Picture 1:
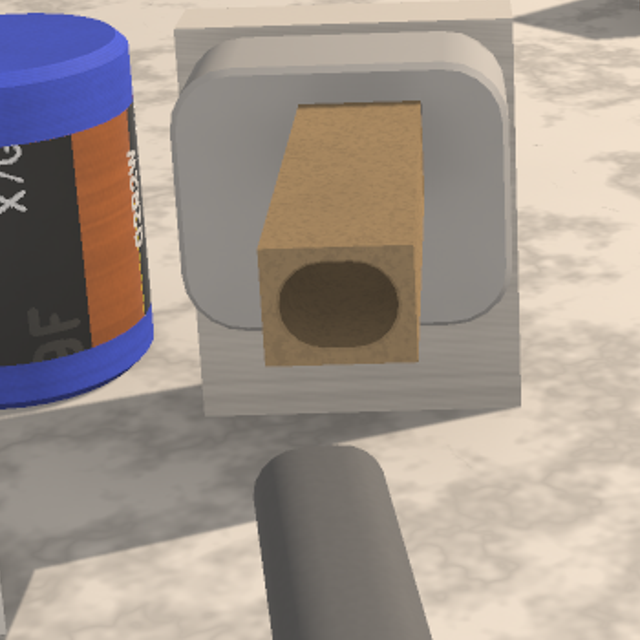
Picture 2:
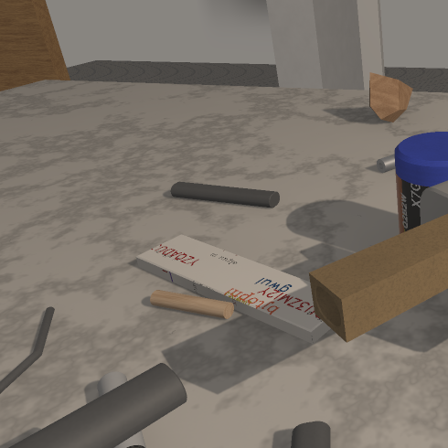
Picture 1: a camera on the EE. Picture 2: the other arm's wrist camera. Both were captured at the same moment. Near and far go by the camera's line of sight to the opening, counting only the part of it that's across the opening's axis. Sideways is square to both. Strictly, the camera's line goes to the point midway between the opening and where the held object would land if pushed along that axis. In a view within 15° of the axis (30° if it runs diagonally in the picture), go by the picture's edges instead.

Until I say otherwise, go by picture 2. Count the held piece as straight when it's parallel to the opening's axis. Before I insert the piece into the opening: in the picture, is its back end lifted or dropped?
Dropped
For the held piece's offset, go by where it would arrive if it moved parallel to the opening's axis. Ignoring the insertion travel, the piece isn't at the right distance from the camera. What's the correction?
Move it farther from the camera.
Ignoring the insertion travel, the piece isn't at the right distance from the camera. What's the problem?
It's too close to the camera.
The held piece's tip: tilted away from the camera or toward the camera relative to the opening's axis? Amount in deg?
Away, 8°
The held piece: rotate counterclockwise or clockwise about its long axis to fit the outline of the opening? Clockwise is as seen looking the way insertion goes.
Counterclockwise
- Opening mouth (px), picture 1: (338, 306)
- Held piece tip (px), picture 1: (319, 489)
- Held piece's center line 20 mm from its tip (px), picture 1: (345, 608)
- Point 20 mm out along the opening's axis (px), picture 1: (326, 383)
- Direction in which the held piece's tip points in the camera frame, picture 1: [-0.17, -0.26, 0.95]
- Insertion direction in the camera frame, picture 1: [0.00, -0.28, 0.96]
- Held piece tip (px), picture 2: (174, 381)
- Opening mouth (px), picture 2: (327, 307)
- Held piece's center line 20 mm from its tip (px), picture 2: (81, 436)
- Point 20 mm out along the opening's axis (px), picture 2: (261, 338)
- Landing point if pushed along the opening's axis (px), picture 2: (328, 307)
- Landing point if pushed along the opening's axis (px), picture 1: (345, 303)
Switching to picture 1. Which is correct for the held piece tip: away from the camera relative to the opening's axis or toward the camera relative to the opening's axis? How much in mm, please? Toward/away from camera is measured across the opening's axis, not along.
Toward, 0.5 mm
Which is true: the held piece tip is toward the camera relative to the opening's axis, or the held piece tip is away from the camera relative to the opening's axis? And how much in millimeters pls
Toward, 0.5 mm
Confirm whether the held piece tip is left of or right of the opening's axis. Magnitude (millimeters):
Right, 0.8 mm
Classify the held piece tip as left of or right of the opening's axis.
Right
